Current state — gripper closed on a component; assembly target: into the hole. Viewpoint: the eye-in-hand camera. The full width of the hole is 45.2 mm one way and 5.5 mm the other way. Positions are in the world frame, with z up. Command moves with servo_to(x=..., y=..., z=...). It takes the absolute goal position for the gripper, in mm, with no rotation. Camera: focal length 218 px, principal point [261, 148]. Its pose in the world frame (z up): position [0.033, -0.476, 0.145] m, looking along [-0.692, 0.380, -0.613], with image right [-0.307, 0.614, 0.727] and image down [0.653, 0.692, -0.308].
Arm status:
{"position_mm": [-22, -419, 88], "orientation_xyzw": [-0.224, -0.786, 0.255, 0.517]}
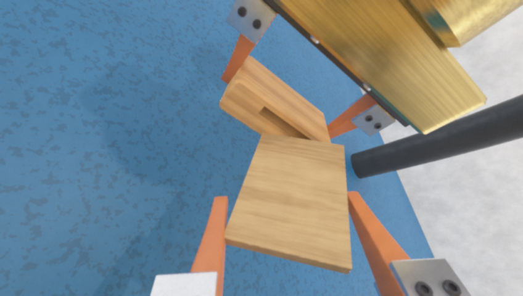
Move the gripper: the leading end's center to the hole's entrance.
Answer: servo_to(x=-25, y=-425, z=86)
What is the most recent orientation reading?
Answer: [-0.224, -0.786, 0.255, 0.517]
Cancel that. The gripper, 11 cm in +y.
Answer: servo_to(x=-22, y=-309, z=88)
